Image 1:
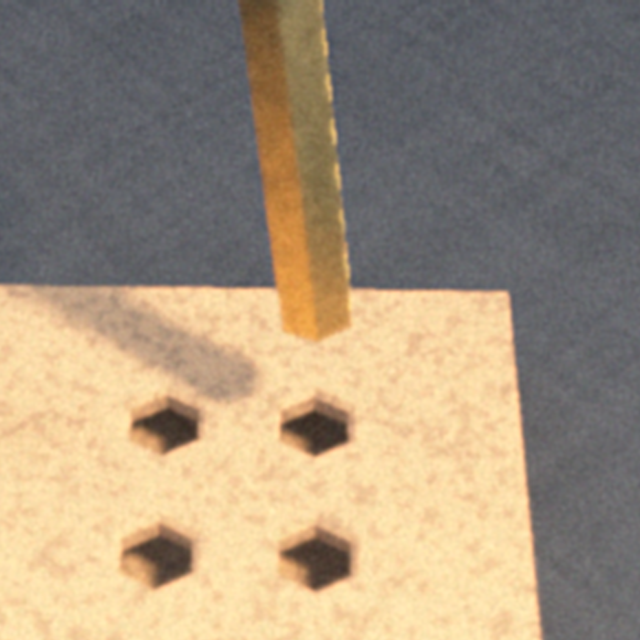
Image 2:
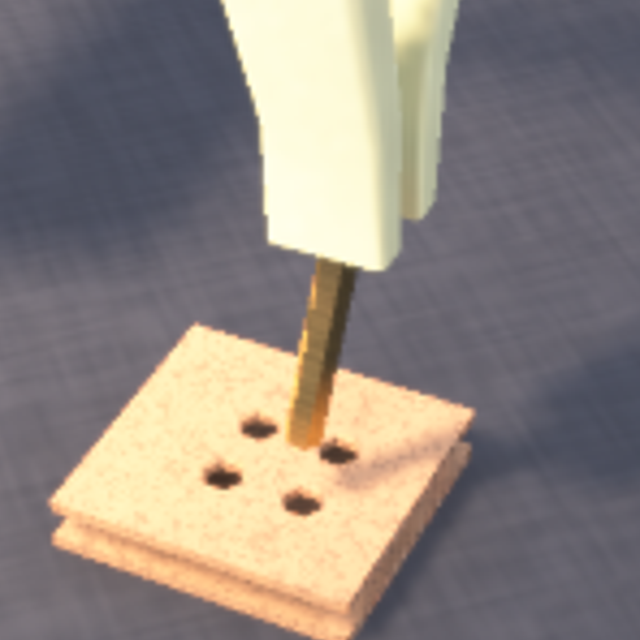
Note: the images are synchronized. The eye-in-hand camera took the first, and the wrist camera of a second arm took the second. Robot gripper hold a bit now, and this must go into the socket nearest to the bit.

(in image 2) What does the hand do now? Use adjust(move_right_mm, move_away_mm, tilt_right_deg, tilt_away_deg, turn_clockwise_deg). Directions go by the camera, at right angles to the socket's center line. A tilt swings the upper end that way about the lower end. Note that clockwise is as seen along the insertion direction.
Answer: adjust(0.0, -0.1, -9, -3, 1)
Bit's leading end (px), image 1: (317, 320)
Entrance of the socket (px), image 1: (314, 422)
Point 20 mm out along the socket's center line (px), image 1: (324, 203)
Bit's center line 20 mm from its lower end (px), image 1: (285, 44)
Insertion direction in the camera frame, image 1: [0.00, 0.60, 0.80]
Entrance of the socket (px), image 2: (303, 499)
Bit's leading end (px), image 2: (302, 439)
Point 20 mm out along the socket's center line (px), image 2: (302, 379)
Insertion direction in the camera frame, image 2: [0.04, 0.75, 0.66]
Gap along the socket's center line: 10 mm
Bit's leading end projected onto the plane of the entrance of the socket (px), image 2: (302, 498)
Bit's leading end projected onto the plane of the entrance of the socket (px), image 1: (313, 423)
